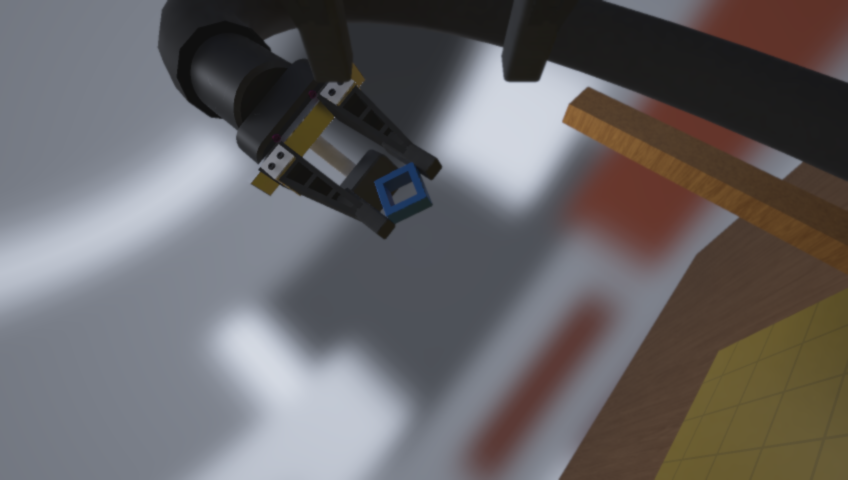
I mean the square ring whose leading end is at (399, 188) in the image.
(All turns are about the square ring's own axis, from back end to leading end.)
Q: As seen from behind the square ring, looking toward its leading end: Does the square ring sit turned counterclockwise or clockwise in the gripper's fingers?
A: Counterclockwise
